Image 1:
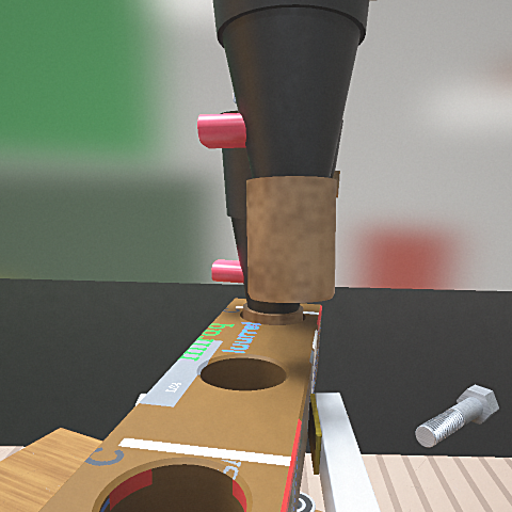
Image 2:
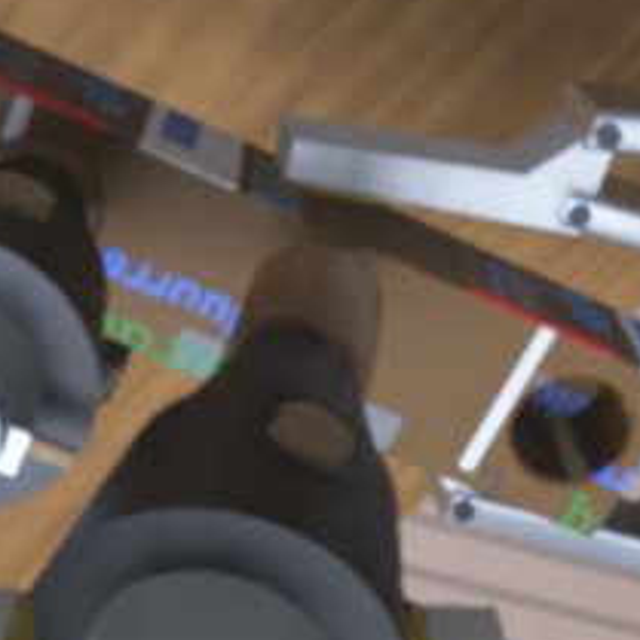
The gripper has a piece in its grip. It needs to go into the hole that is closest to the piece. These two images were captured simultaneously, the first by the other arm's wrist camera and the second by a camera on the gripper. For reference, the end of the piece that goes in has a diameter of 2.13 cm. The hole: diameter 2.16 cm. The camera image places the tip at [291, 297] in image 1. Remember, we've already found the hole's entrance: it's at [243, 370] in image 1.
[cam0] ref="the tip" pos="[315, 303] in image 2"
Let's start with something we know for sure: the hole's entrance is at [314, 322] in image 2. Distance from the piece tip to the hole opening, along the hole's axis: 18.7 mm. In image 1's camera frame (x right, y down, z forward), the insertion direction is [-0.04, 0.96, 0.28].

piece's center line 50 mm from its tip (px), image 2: [268, 469]
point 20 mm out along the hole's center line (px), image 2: [315, 374]
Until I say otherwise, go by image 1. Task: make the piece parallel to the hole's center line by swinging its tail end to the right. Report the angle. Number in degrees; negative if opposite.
3
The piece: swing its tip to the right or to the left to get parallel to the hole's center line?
left
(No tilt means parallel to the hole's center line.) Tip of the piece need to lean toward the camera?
No
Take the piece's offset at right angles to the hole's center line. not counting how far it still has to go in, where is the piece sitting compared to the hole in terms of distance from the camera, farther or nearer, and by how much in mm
farther, 3.4 mm
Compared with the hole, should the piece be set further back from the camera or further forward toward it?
Further forward
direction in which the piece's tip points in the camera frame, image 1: [0.01, 0.98, 0.17]
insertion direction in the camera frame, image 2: [-0.01, -0.46, 0.89]
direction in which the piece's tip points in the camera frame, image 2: [0.11, -0.47, 0.88]
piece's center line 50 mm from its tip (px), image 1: [291, 80]
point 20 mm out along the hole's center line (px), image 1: [245, 293]
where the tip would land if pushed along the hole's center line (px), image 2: [315, 259]
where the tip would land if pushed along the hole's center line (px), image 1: [287, 367]
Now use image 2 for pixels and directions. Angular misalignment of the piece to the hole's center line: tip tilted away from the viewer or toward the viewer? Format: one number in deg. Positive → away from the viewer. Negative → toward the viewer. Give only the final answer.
-1
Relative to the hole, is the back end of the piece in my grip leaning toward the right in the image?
No
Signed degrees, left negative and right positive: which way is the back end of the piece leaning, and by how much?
-7°
